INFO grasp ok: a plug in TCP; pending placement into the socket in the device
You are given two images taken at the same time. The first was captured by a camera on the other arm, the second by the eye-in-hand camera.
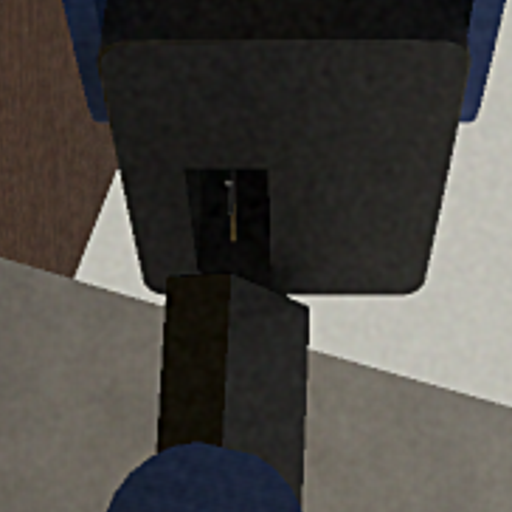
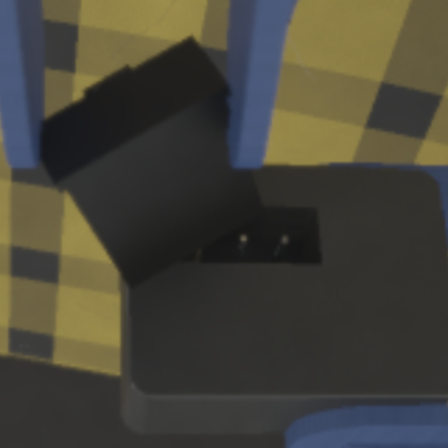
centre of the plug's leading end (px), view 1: x=242, y=291
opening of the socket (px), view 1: x=230, y=224
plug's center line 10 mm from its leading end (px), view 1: x=238, y=373
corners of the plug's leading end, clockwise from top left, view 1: x=166, y=275, x=231, y=271, x=310, y=305, x=251, y=308
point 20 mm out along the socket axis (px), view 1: x=226, y=381
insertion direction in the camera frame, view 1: [0.00, -0.86, 0.50]
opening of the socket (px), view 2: x=245, y=233
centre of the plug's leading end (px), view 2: x=183, y=228
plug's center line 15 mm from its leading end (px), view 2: x=156, y=172
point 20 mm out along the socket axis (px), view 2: x=270, y=162
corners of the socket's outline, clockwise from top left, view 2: x=168, y=204, x=316, y=207, x=322, y=264, x=170, y=262
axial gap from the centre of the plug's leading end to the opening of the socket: 3.6 mm
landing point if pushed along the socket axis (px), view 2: x=181, y=240
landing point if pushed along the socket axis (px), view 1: x=243, y=265

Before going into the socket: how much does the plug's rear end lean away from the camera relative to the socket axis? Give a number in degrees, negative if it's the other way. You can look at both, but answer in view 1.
+19.0

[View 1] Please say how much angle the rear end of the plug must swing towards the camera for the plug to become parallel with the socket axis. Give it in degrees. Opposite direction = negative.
+19.0

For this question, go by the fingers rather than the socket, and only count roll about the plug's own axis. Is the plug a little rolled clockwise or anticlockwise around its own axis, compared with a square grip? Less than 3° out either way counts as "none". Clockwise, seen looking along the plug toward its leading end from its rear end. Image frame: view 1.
anticlockwise

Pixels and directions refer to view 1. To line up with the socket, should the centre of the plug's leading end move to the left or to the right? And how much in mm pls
left, 1.6 mm

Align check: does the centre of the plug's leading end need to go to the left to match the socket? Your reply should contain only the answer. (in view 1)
yes

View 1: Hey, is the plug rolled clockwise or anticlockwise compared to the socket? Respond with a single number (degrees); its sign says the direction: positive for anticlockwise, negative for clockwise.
+25.6

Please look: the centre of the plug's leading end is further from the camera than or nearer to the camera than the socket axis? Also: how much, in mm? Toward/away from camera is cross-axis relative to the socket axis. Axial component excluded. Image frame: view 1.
further, 9.1 mm

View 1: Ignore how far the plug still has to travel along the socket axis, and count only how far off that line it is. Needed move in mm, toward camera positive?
9.1 mm

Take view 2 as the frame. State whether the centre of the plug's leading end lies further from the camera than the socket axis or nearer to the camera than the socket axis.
nearer

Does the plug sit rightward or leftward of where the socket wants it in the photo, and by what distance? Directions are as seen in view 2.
Leftward, 8.4 mm

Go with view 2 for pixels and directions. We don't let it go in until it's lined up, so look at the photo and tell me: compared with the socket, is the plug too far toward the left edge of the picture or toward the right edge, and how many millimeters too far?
Toward the left edge, 8.4 mm
